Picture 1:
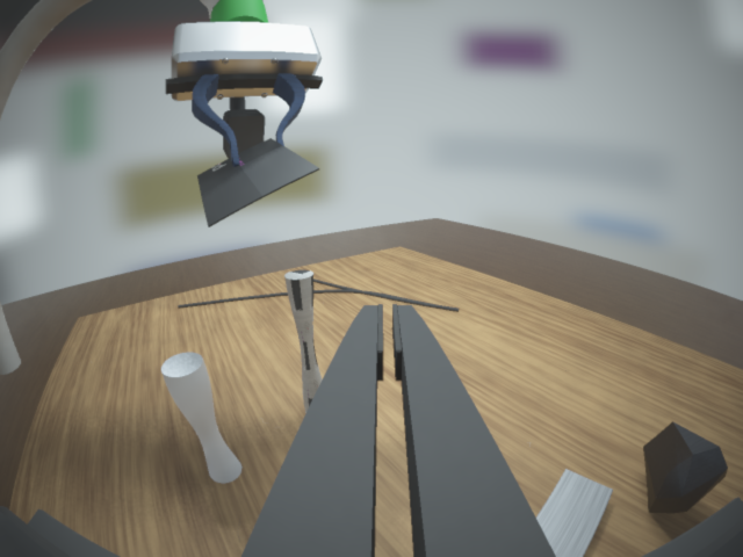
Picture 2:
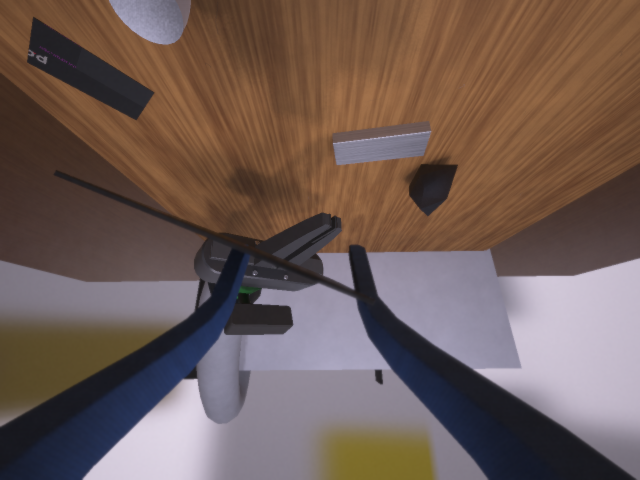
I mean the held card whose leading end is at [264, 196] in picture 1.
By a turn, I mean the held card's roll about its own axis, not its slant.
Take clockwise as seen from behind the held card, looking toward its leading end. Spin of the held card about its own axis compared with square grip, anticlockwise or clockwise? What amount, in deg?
clockwise, 22°
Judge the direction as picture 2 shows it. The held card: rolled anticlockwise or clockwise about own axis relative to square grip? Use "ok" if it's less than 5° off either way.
clockwise
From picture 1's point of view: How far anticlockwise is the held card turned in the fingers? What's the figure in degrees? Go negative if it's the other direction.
22
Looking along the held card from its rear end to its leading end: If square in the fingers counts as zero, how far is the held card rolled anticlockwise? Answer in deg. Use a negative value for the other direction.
-22
